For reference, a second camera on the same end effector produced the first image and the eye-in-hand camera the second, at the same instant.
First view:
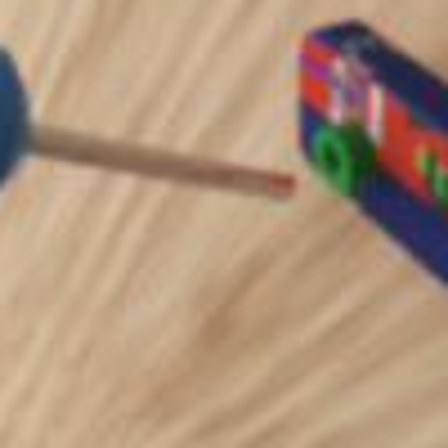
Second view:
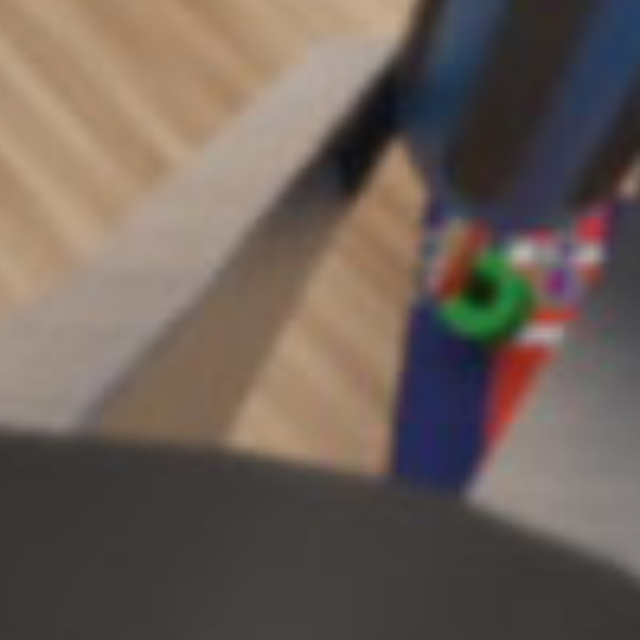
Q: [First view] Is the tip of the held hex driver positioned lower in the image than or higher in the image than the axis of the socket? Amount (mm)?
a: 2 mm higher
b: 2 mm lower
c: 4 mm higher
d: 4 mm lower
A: b
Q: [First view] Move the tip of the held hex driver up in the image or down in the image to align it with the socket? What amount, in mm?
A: Up, 2 mm
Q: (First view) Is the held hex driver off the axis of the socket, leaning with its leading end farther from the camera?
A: Yes
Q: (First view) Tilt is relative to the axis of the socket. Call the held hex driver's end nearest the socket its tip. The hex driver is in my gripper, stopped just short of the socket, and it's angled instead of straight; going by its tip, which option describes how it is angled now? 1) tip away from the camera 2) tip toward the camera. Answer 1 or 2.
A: 1
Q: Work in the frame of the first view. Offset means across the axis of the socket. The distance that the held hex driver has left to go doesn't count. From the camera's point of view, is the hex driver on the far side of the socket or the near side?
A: The near side
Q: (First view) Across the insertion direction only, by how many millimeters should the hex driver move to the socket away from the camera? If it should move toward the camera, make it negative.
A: +1 mm
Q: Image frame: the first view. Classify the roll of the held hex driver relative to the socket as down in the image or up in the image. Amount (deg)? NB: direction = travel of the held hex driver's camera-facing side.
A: Can't tell exactly from this view: somewhere between 33° up and 11° down. A closer look or another angle would help.
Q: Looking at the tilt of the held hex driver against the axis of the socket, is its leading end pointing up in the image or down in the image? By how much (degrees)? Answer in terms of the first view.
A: Down, 21°
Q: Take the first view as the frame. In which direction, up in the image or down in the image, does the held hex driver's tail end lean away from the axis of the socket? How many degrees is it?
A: Up, 21°
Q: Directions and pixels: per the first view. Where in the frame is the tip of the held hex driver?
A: [289, 189]
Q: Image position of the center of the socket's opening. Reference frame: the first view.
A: [331, 160]
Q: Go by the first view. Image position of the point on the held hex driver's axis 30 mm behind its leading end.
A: [84, 149]
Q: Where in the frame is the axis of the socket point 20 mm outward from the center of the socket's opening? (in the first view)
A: [190, 204]
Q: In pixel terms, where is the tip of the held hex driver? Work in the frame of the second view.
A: [443, 285]
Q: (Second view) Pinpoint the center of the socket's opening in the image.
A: [478, 291]
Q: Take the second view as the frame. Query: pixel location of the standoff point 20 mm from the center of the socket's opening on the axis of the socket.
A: [405, 215]
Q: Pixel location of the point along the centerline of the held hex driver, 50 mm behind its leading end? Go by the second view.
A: [532, 87]
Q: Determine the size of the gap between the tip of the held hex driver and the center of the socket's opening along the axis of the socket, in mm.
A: 7 mm
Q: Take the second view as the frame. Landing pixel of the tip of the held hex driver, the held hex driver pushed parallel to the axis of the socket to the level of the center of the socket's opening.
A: [469, 311]
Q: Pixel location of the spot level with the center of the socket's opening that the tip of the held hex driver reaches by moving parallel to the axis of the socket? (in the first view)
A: [340, 172]
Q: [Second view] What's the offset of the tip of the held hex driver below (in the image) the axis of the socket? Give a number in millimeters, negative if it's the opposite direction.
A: +2
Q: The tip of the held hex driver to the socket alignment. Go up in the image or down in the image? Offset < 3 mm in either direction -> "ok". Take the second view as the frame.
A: ok
